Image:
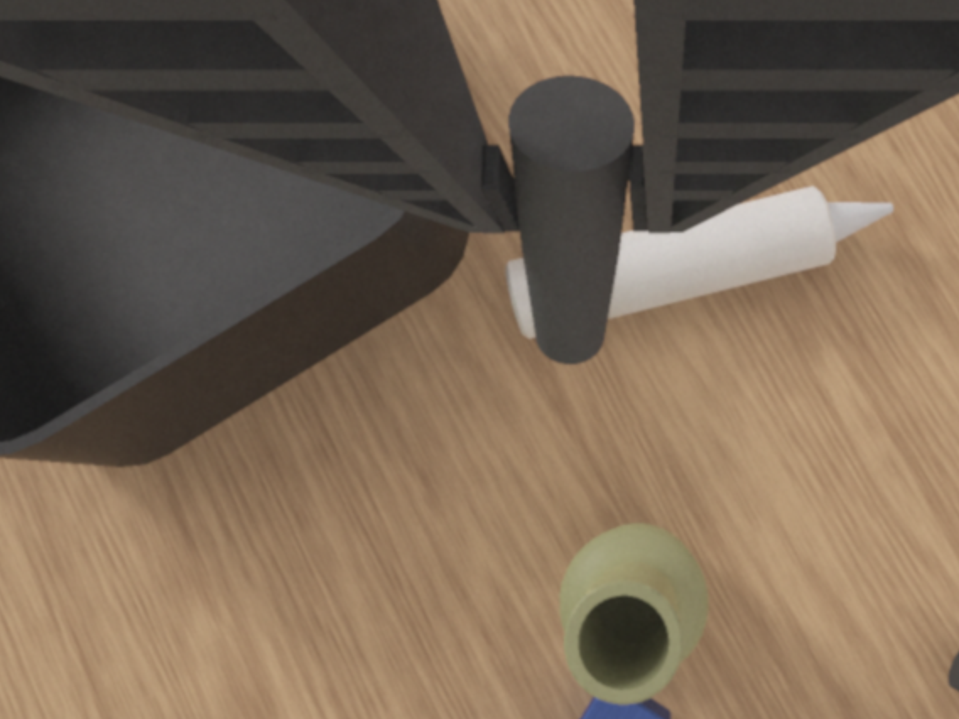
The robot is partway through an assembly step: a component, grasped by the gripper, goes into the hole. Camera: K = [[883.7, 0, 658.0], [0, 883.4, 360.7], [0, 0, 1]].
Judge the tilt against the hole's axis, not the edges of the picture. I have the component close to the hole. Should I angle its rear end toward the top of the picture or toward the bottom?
Bottom
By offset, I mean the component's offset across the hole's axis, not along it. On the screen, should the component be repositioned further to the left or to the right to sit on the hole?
It should be repositioned further to the right.
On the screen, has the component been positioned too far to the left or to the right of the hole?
It has been positioned too far to the left.
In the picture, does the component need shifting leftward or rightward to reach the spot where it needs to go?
It needs shifting rightward.
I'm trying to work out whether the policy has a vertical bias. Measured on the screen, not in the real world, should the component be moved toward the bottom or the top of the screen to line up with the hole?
Bottom
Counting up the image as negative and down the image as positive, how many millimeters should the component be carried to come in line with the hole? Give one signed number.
+43.8 mm
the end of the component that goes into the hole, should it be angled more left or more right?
right
